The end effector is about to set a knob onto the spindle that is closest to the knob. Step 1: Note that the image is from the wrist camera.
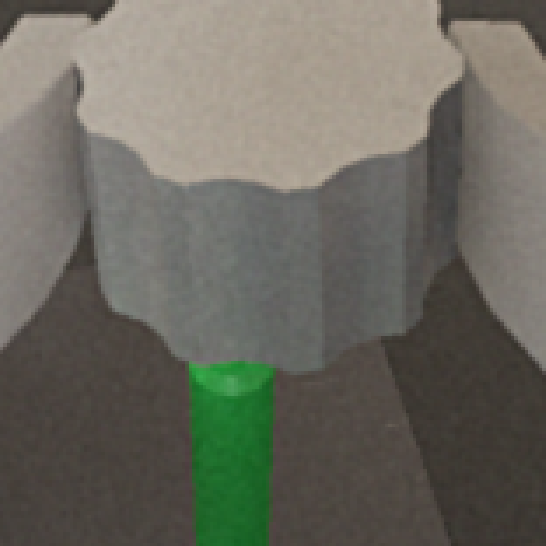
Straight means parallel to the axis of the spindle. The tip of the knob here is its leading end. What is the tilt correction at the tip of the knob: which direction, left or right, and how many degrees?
Left, 3°

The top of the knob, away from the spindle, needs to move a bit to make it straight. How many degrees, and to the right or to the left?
3° to the right

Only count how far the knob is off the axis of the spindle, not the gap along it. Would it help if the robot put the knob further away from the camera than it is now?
No

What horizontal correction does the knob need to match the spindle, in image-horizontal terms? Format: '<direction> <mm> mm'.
left 3.8 mm

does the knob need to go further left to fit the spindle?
yes

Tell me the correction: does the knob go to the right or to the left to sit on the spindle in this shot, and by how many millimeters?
To the left, 3.8 millimeters

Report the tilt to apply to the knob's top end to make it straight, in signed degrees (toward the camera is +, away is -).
+10°

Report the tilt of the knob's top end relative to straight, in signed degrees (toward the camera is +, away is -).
-10°

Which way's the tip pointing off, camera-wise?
Toward the camera.
